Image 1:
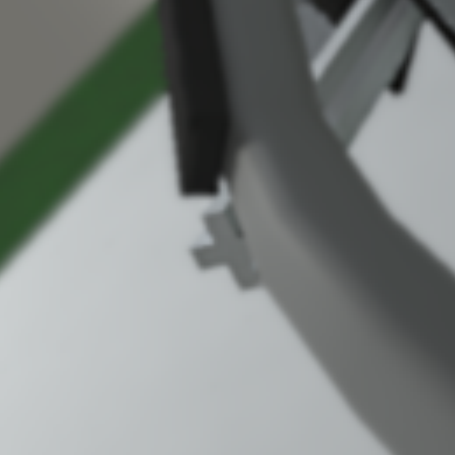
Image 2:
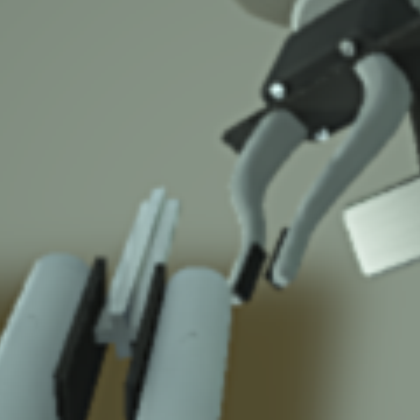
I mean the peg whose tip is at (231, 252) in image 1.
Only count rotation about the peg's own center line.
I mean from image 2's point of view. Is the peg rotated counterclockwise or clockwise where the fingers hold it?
counterclockwise

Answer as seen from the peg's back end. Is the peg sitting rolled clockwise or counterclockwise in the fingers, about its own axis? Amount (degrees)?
counterclockwise, 10°
